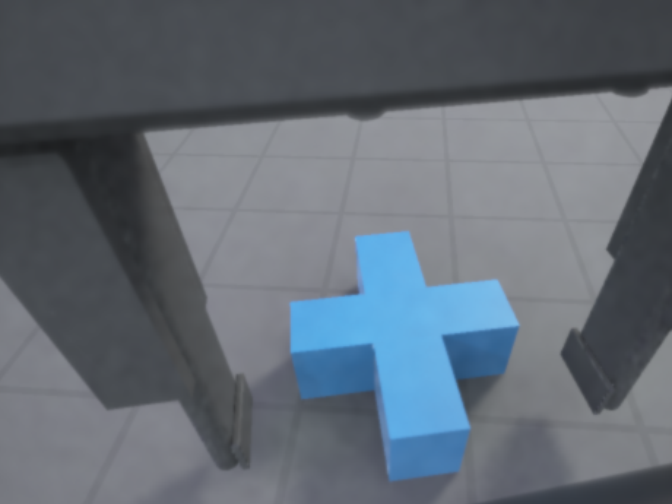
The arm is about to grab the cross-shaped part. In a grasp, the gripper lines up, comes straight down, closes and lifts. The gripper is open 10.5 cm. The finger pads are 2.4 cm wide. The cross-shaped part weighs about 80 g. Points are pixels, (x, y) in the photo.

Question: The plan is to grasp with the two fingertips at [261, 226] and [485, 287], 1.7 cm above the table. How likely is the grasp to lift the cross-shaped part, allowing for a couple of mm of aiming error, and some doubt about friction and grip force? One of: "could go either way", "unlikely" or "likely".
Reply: unlikely
